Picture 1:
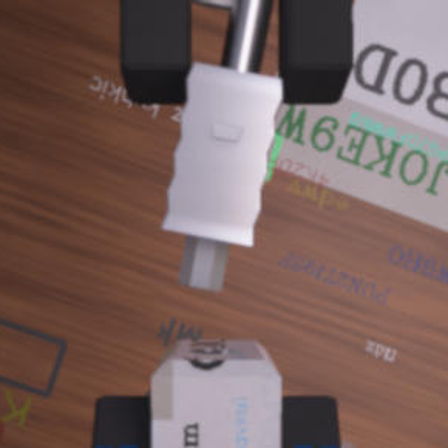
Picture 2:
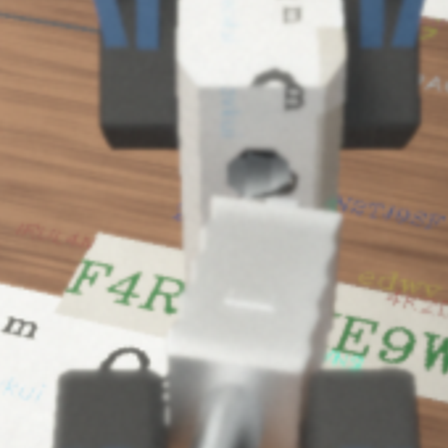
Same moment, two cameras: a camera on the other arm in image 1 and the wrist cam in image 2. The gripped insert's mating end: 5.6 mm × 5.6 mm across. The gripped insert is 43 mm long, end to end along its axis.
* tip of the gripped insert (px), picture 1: (199, 287)
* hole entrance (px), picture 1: (217, 351)
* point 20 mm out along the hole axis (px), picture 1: (217, 194)
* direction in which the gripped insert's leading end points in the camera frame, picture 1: [-0.19, 0.97, 0.18]
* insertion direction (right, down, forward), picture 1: [0.00, 0.99, 0.17]
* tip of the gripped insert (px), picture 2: (285, 222)
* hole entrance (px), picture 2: (258, 174)
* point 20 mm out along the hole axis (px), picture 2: (261, 316)
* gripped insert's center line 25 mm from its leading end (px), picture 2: (233, 414)
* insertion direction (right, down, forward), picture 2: [0.00, -0.70, 0.71]
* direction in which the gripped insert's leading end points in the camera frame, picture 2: [0.19, -0.68, 0.71]
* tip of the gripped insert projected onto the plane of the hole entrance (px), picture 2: (283, 166)
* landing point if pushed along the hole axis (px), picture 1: (199, 352)
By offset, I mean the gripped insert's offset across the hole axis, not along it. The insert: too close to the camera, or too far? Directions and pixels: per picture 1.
Too close
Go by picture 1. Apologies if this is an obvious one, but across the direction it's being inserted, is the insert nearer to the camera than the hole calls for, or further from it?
nearer
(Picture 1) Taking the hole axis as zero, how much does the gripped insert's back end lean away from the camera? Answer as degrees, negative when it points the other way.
-1
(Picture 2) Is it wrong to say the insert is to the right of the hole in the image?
No
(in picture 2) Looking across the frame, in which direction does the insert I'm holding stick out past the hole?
To the right.
